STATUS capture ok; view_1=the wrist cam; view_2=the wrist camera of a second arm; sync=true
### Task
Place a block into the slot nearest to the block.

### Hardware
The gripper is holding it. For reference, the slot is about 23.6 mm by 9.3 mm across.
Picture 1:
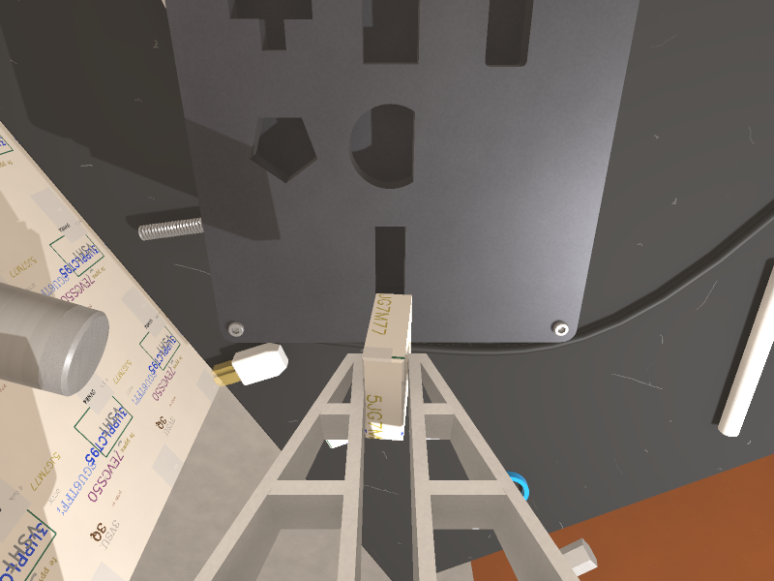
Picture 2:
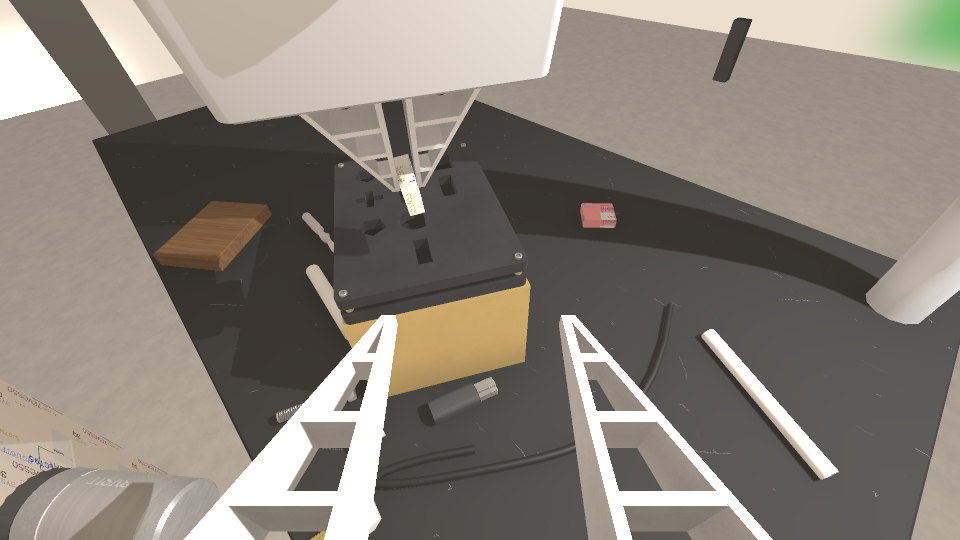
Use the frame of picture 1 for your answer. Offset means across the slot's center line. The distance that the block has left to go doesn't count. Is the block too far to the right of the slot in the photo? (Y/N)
Y

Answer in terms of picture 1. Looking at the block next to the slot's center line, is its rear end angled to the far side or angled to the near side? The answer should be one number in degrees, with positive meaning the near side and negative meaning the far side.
-6

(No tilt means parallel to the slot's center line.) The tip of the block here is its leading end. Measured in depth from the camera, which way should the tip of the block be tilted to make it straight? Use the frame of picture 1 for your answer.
Away from the camera

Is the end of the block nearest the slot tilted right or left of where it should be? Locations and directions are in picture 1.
right

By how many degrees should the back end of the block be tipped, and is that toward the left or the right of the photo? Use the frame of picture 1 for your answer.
6°, toward the right.

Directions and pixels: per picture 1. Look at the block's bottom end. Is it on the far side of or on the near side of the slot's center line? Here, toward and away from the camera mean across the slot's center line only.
Far side

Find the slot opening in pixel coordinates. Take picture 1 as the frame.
(390, 263)

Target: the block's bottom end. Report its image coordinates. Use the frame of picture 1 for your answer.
(394, 332)

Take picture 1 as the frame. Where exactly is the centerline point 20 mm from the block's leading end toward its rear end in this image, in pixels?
(385, 389)

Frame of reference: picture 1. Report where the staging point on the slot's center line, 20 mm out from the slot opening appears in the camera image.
(390, 292)

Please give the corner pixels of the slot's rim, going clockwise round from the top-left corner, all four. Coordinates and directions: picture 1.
(374, 226), (405, 226), (404, 297), (375, 297)

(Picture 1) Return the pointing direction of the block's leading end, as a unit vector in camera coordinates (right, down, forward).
[0.10, -0.54, 0.84]

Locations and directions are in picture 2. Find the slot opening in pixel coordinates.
(422, 250)

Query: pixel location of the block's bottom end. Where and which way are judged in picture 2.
(414, 201)

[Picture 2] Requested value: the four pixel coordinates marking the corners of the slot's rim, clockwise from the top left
(413, 240), (427, 237), (433, 261), (418, 264)

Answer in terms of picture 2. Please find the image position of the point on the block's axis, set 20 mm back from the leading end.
(405, 173)

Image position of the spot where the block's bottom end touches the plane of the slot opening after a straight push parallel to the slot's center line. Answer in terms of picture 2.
(424, 252)

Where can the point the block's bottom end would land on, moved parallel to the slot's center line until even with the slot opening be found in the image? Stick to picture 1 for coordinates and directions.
(392, 267)

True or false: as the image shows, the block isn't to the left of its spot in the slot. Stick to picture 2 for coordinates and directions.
True

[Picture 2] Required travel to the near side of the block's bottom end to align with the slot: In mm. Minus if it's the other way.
-1

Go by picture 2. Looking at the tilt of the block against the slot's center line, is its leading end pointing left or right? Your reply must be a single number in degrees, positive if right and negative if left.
+6

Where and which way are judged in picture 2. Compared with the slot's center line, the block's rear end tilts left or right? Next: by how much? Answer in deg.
Left, 6°
